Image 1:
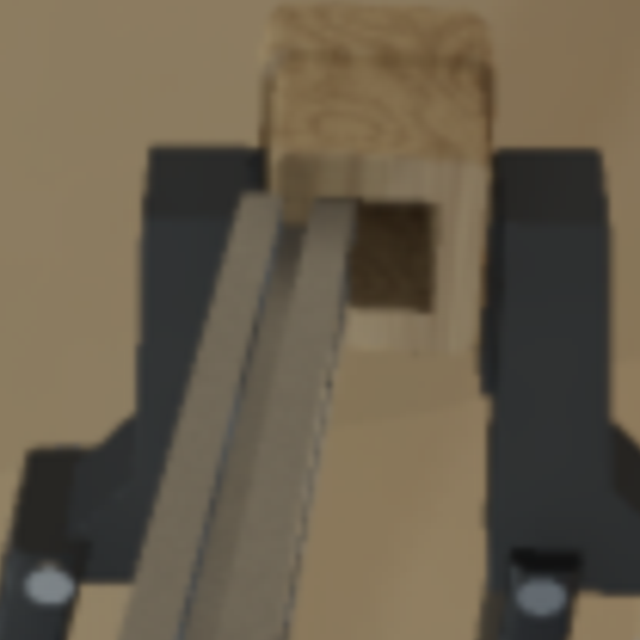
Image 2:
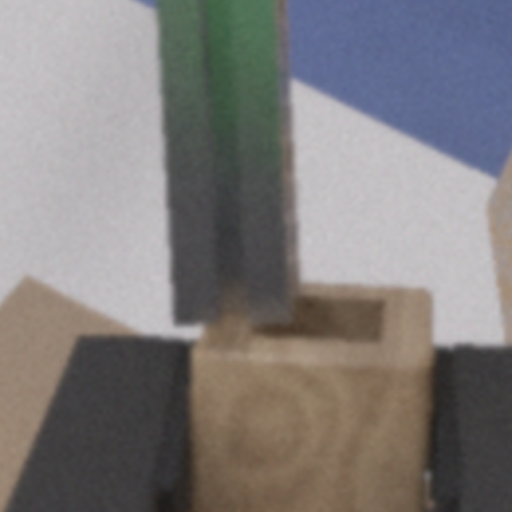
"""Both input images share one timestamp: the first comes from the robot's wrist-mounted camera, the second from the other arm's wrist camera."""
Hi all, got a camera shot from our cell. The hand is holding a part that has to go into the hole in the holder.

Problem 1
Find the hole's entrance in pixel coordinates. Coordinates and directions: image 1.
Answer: [375, 255]
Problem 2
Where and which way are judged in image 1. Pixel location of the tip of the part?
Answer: [297, 247]
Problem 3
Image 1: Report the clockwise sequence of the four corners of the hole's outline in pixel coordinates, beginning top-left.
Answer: [317, 196], [441, 202], [433, 313], [311, 307]
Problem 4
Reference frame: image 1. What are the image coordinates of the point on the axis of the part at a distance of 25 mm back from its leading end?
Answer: [266, 382]
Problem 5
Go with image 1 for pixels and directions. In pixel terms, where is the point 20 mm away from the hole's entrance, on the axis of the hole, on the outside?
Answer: [378, 361]
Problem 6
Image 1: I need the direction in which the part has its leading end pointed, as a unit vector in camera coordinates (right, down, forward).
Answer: [0.14, -0.35, 0.93]
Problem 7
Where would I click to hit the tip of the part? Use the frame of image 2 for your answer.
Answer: [239, 304]
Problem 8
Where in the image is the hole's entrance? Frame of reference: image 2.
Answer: [319, 317]
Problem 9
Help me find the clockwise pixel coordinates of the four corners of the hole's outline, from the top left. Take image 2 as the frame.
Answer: [262, 293], [385, 299], [381, 343], [248, 336]
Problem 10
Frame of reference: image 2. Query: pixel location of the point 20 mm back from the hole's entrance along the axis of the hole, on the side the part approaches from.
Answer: [326, 86]
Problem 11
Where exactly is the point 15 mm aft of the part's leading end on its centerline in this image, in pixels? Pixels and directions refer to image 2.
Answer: [230, 133]
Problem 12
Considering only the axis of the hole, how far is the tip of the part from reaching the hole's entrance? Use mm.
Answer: 0.6 mm
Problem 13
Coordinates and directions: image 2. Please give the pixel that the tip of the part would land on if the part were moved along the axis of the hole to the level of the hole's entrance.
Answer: [238, 311]
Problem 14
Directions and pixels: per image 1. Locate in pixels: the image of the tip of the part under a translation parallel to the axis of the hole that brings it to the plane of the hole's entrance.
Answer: [297, 245]
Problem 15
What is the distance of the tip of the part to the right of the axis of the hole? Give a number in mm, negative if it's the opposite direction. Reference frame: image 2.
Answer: -7.0
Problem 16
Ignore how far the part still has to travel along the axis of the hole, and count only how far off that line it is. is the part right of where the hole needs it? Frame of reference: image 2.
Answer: no
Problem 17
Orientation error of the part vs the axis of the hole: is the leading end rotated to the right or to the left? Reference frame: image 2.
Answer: right
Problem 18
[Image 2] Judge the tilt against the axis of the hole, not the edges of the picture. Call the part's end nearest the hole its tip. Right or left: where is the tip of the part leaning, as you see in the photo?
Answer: right
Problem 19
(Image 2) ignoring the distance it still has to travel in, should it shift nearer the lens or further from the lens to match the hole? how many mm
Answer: nearer the lens, 1.2 mm
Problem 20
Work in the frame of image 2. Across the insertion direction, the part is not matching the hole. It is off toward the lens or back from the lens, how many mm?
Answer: Back from the lens, 1.2 mm.
